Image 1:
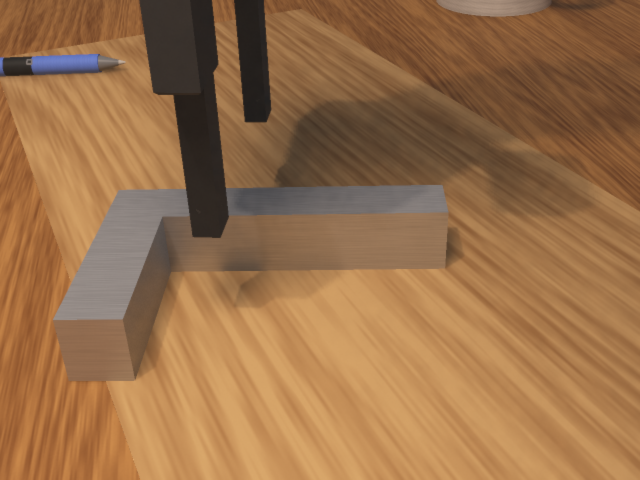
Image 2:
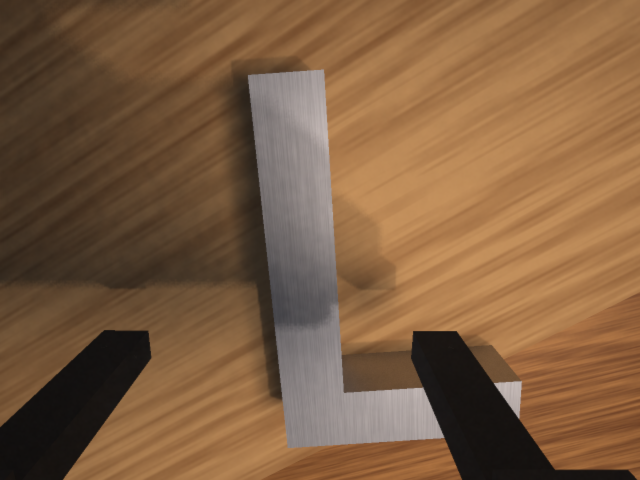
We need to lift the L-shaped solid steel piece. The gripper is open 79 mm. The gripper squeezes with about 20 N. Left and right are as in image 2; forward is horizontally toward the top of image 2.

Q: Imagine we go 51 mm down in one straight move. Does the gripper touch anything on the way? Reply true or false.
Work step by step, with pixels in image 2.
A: Path of the gripper's tip: (281, 344) to (291, 282)
Height above the table: 36 mm to -15 mm
After 37 mm, a finger hits the table at (424, 286).
Answer: true
